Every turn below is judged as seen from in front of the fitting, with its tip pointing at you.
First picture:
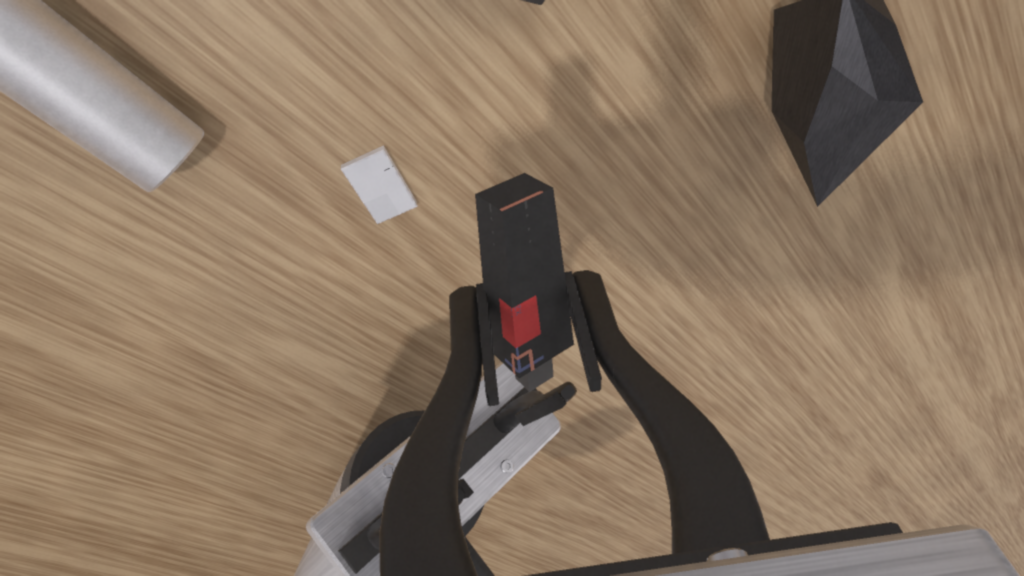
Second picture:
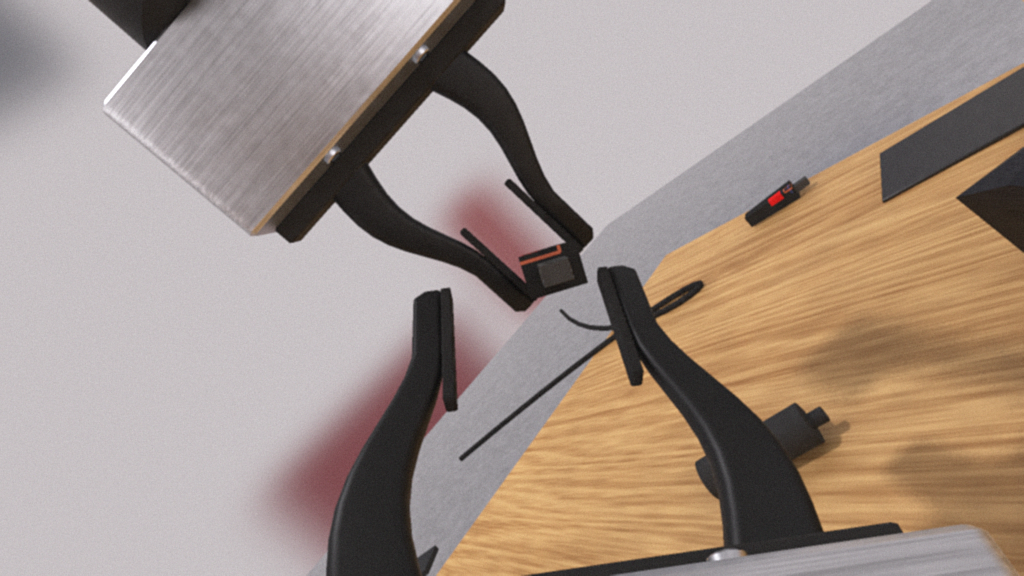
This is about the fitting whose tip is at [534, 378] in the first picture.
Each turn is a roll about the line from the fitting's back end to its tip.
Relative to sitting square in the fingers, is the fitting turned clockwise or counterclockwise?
Clockwise

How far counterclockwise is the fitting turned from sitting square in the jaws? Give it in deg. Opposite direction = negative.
-30
